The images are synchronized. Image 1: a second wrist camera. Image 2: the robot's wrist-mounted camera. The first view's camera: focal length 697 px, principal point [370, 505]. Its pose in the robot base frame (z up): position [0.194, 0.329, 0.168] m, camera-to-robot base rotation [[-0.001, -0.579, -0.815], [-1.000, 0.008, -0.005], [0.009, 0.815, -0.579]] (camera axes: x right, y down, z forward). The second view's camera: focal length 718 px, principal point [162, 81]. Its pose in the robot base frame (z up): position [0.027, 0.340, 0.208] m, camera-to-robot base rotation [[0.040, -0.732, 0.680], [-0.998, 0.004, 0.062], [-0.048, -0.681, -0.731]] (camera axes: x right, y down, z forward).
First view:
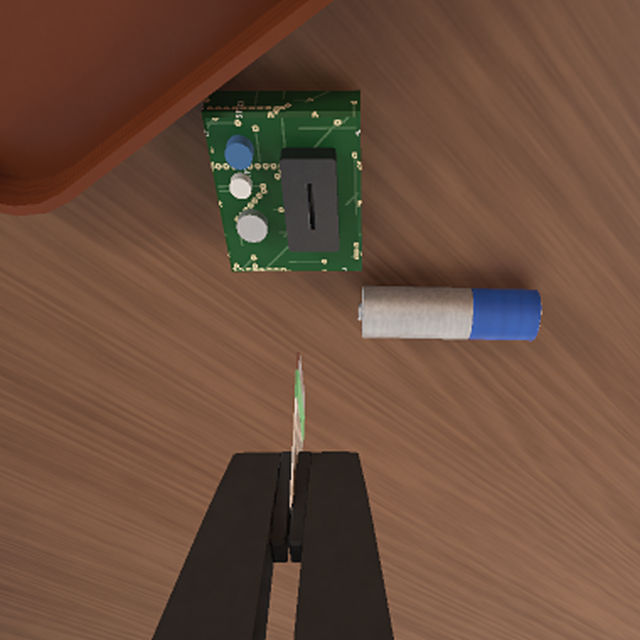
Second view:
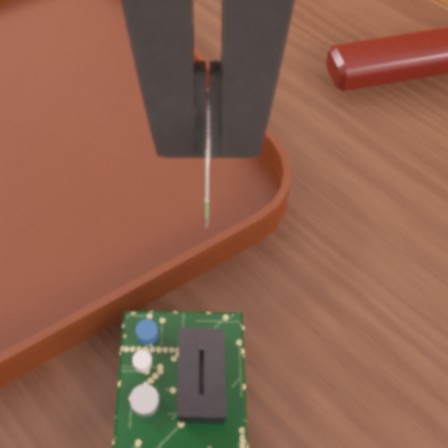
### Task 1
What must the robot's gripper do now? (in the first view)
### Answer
Shift the held object 9.4 mm away from the camera. Then push it straight in.
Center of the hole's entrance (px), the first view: [311, 208]
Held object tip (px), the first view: [301, 376]
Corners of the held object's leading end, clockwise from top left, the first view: [296, 352], [299, 351], [305, 398], [302, 398]
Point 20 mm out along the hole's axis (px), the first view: [307, 260]
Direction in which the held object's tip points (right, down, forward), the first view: [-0.02, -0.83, 0.55]
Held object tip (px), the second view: [206, 203]
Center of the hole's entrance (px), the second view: [201, 370]
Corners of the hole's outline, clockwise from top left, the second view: [199, 348], [203, 348], [203, 393], [199, 393]
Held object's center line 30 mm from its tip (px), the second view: [208, 114]
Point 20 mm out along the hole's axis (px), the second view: [200, 339]
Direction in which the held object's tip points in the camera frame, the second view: [0.04, 0.65, 0.76]
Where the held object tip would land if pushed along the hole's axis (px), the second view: [207, 336]
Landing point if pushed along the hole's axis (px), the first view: [315, 170]
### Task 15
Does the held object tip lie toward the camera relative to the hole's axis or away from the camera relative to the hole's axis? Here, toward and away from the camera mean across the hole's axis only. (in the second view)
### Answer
Away
